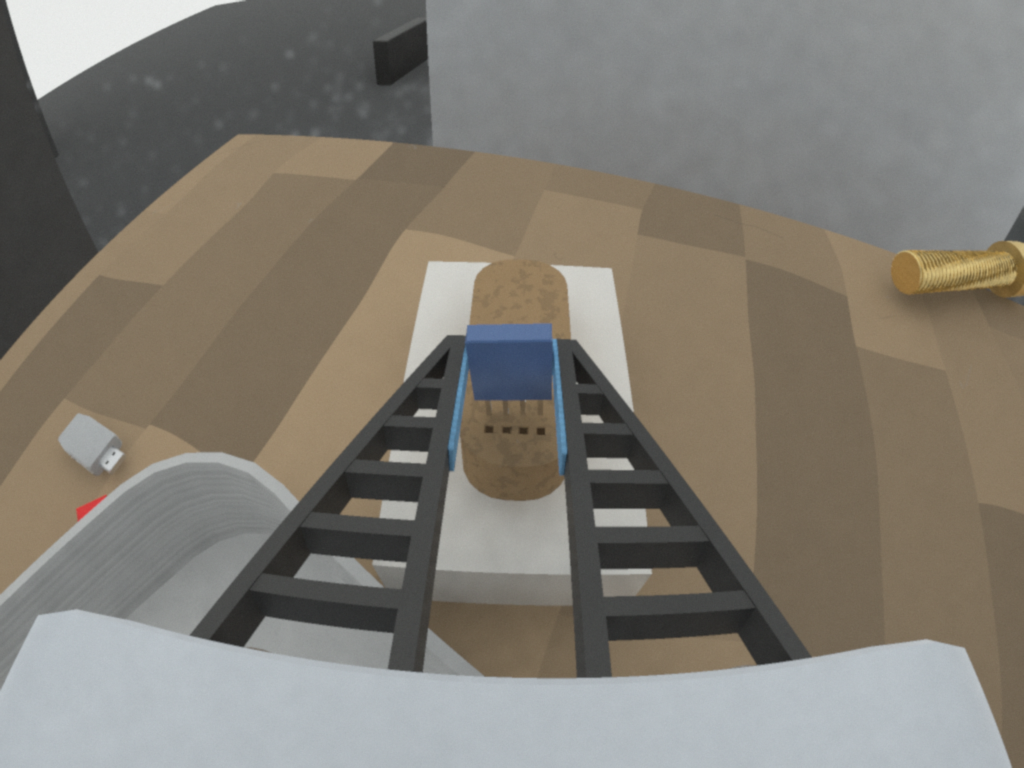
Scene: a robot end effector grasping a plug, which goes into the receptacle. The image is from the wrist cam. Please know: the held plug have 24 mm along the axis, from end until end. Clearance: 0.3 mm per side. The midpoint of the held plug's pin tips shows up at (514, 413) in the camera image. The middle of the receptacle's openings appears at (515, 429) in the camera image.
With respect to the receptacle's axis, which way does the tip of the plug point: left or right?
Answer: Right
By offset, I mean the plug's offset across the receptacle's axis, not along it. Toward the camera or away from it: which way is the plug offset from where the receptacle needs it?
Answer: Away
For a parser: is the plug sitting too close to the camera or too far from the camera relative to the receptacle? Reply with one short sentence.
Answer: It is too far from the camera.
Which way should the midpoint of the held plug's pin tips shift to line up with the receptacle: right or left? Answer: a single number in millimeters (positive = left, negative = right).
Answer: -0.2
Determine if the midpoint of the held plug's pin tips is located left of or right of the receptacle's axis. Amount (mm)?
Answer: Left, 0.2 mm
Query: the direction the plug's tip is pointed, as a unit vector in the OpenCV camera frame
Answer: [0.05, 0.63, 0.77]
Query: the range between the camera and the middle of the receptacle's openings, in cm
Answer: 11.2 cm
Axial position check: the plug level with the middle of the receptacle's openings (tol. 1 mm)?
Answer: Yes
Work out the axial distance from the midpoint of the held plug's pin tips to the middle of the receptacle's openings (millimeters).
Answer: 0.6 mm
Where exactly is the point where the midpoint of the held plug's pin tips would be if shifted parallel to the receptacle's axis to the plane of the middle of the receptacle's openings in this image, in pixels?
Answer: (514, 415)
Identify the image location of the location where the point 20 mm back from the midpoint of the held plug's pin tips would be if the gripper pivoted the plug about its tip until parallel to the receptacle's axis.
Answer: (518, 347)
